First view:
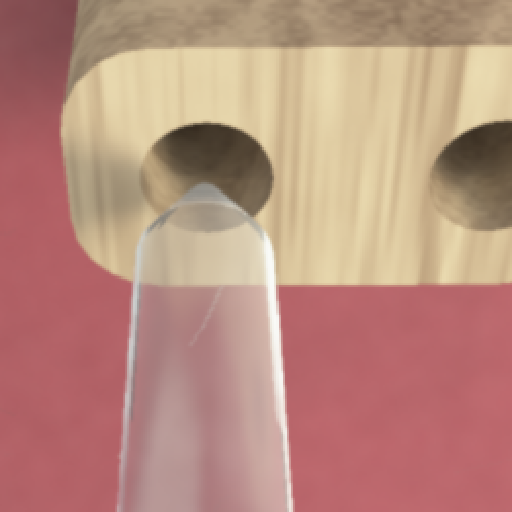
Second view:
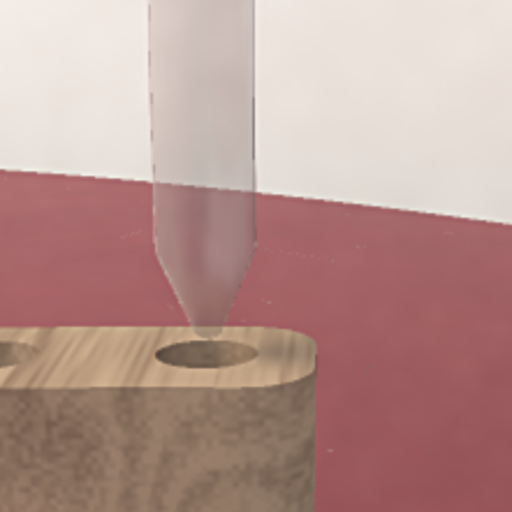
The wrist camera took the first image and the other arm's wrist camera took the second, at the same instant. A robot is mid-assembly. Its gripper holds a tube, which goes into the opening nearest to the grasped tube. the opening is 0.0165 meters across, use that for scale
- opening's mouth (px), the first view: (206, 179)
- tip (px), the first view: (204, 197)
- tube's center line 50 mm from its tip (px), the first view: (204, 480)
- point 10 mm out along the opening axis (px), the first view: (206, 230)
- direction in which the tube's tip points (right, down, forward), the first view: [0.00, -0.66, 0.75]
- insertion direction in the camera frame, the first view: [0.01, -0.73, 0.68]
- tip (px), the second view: (208, 333)
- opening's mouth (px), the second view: (206, 353)
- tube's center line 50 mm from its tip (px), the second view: (201, 18)
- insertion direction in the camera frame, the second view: [-0.02, 0.90, 0.43]
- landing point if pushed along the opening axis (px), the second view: (208, 353)
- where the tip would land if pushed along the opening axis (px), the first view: (204, 181)

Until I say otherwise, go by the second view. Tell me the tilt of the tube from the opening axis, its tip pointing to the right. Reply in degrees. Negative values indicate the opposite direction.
+0.9

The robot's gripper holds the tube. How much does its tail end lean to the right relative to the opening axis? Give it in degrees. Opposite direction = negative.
-0.9

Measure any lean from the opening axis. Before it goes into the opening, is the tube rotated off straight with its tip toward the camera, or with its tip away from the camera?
It's rotated with its tip away from the camera.

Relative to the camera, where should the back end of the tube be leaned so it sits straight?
Away from the camera

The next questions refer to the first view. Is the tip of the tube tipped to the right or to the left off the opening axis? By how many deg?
left, 0.3 degrees
